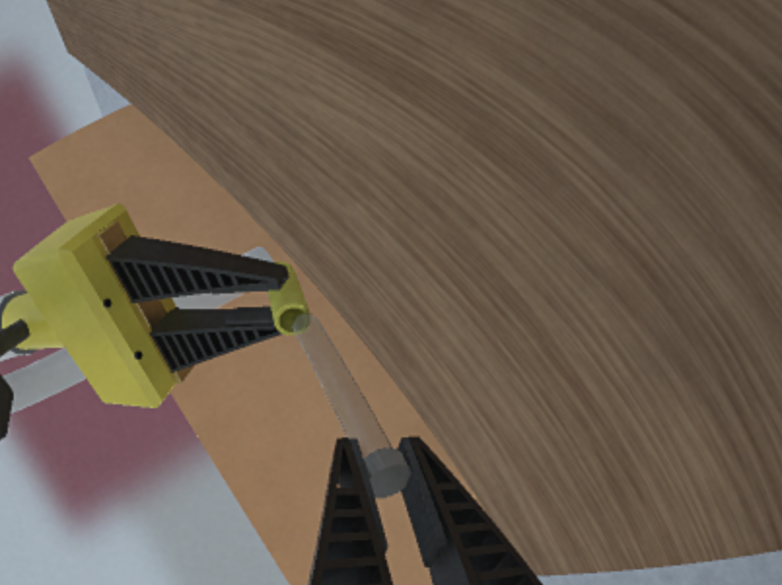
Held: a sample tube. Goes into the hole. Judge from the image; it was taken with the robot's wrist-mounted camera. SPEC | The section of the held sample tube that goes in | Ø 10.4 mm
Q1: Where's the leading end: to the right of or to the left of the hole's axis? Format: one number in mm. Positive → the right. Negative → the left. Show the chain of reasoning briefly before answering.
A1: Leading end at (305,324), hole at (293,320)
Gap along the axis ≈ 2.5 mm
Pushed straight in, it lands at (304,321)
Its miss has a component of 10.7 px to the right
Scale that way ≈ 2.54 px/mm
Offset = 10.7 / 2.54 = 4.2 mm
Final answer: 4.2
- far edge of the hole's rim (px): (296,331)
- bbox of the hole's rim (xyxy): [278, 307, 306, 332]
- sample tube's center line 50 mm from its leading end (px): (349,403)
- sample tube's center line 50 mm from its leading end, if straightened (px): (330,407)
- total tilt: 7°
